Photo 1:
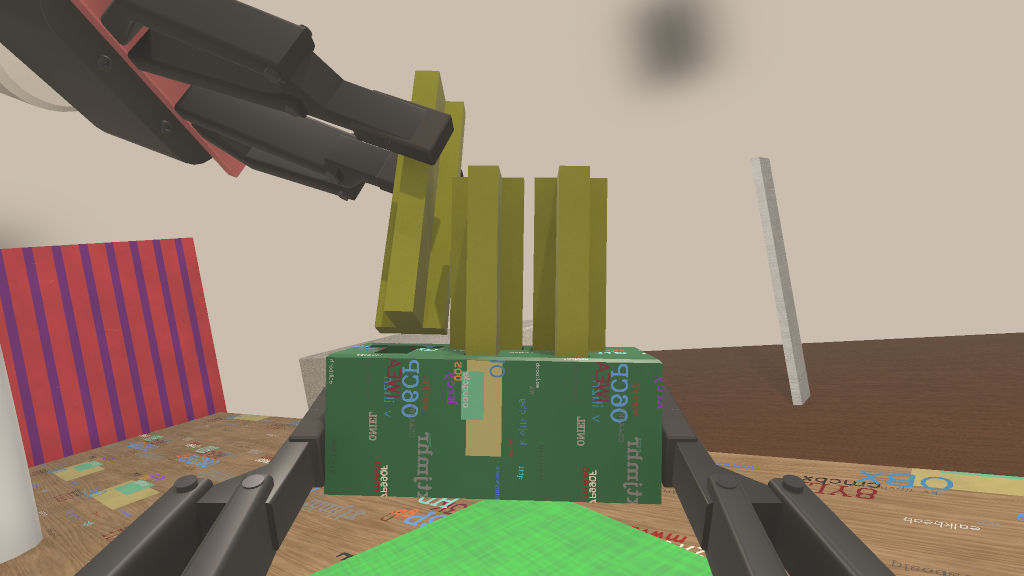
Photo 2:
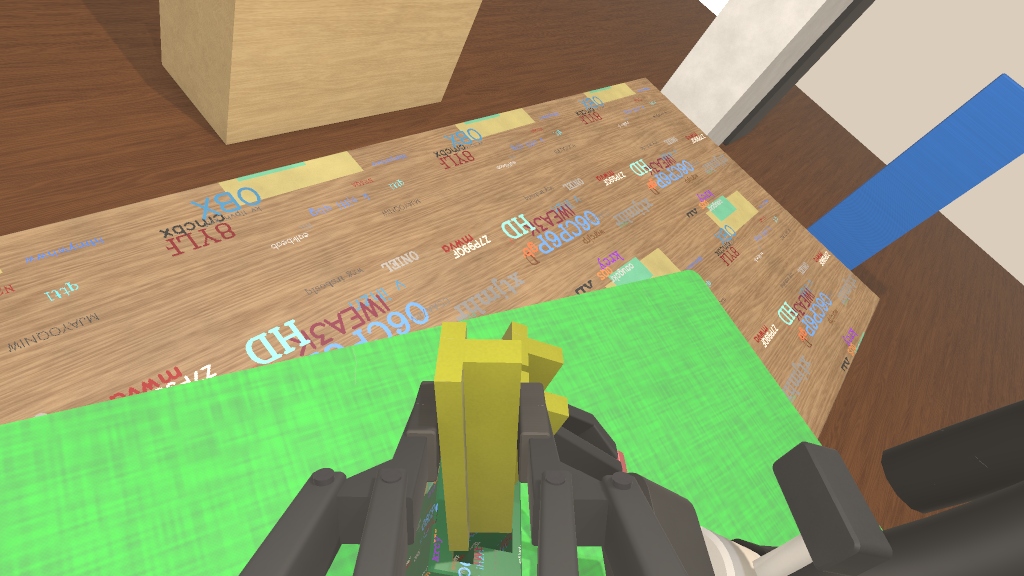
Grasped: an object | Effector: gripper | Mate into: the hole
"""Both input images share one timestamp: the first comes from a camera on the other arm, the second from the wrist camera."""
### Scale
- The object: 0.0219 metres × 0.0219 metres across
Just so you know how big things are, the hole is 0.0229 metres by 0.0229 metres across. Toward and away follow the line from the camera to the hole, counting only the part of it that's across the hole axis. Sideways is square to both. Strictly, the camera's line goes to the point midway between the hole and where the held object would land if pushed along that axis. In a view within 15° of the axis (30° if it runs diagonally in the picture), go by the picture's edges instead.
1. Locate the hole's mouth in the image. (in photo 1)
(399,349)
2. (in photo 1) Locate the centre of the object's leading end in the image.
(406,323)
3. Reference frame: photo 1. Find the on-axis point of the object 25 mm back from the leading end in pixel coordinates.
(414,249)
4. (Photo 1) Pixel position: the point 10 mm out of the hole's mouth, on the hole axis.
(400,315)
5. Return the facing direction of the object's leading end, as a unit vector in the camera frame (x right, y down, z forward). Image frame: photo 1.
[-0.04, 0.93, -0.38]
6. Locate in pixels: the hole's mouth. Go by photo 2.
(484,534)
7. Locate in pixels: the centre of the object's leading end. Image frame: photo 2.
(481,521)
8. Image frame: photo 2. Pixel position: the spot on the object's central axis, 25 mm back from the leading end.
(481,483)
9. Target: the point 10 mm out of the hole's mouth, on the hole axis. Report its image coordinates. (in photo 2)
(494,522)
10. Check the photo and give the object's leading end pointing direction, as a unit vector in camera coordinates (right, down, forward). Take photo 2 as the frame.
[-0.03, 0.78, 0.63]
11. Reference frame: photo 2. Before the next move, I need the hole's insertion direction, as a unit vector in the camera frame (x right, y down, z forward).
[-0.39, 0.71, 0.58]
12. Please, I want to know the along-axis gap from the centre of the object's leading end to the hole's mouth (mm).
7.5 mm
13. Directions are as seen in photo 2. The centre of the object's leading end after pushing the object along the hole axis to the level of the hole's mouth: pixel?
(474,530)
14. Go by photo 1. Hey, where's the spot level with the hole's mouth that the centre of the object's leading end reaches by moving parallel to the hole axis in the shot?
(405,347)
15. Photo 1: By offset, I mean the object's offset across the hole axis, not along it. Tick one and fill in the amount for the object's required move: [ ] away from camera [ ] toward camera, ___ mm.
Toward camera, 3.6 mm
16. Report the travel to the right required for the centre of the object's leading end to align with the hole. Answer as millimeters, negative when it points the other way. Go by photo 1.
-1.8
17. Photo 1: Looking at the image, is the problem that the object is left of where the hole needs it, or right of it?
It's right of it.
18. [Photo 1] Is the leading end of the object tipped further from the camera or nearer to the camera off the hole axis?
nearer
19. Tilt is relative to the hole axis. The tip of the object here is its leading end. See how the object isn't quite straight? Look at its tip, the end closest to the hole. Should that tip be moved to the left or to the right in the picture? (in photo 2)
Left
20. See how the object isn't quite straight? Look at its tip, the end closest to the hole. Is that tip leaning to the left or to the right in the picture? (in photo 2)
Right
